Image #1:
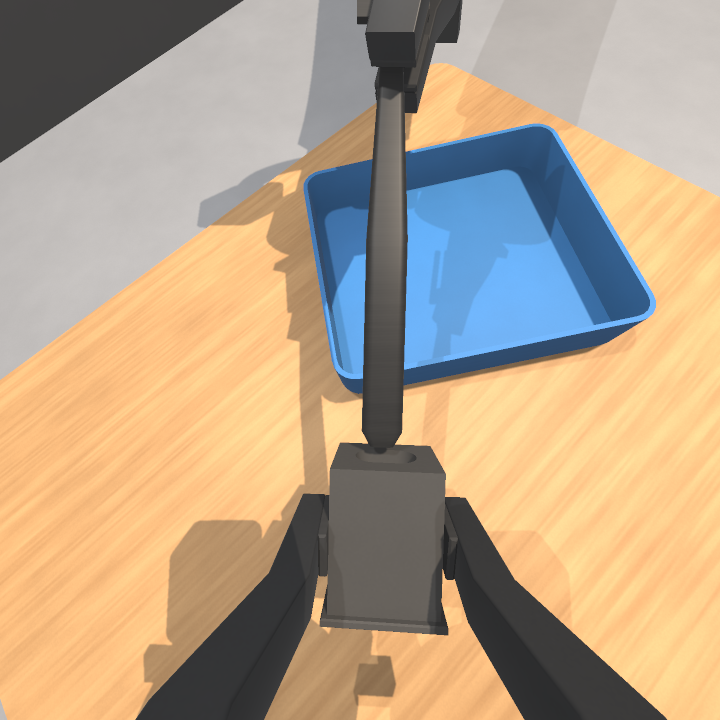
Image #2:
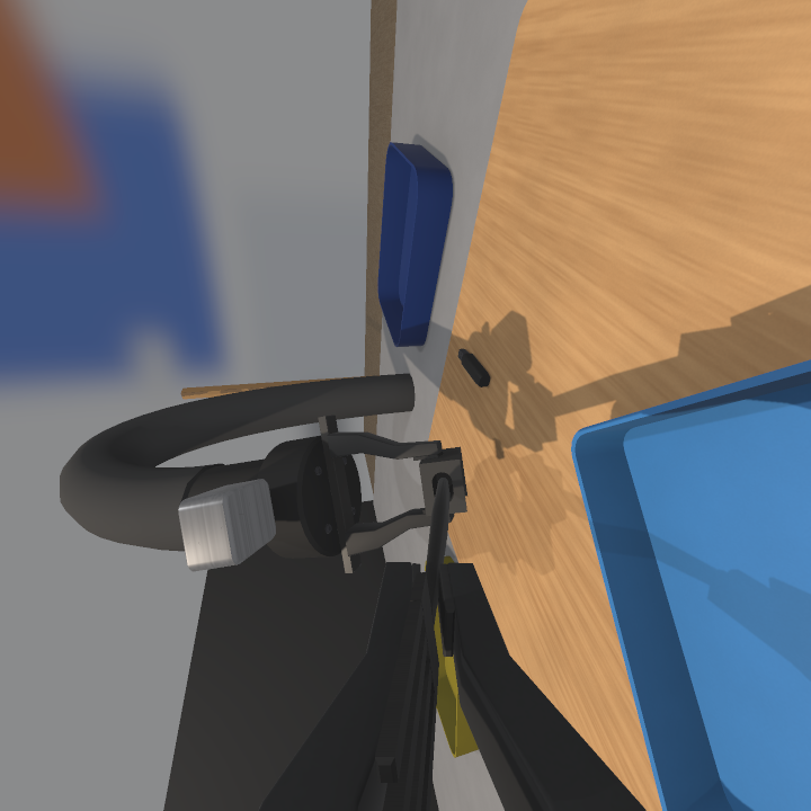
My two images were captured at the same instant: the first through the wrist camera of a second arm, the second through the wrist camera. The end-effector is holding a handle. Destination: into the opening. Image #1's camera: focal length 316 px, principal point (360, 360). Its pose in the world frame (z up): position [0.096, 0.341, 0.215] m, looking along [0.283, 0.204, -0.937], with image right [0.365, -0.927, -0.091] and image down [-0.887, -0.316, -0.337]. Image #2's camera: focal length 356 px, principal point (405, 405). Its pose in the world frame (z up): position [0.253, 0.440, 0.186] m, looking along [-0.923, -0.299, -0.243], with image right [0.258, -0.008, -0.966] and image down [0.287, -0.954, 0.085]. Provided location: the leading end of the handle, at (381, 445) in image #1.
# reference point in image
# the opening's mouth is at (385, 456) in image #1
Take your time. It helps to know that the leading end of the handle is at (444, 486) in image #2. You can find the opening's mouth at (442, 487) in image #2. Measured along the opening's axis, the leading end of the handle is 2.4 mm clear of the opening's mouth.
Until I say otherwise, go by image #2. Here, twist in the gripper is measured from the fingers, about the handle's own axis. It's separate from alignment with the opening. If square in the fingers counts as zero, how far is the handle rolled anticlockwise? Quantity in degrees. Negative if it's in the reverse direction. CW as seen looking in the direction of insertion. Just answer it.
+9

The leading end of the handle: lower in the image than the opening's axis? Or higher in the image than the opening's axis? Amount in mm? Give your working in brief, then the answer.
Leading end at (444, 486), opening at (442, 487)
Gap along the axis ≈ 2.4 mm
Pushed straight in, it lands at (444, 485)
Its miss has a component of 2.7 px toward the top of the picture
Scale that way ≈ 1.92 px/mm
Offset = 2.7 / 1.92 = 1.4 mm
Answer: 1.4 mm higher

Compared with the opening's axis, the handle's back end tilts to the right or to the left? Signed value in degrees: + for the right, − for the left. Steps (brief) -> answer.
Leading end at (444, 486)
50 mm back along its center line: (440, 518)
If it were straight, that would be at (441, 518)
The difference has a component of 1.0 px to the left
At about 2.7 px/mm, that's 1.0 / 2.7 = 0.4 mm
Its back end leans asin(0.4 / 50) = 0° that way
Answer: 0
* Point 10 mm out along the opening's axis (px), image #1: (386, 419)
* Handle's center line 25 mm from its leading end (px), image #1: (383, 354)
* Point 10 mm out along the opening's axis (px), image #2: (442, 492)
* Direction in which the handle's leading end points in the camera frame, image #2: [0.14, -0.01, 0.99]
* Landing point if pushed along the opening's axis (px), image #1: (381, 454)
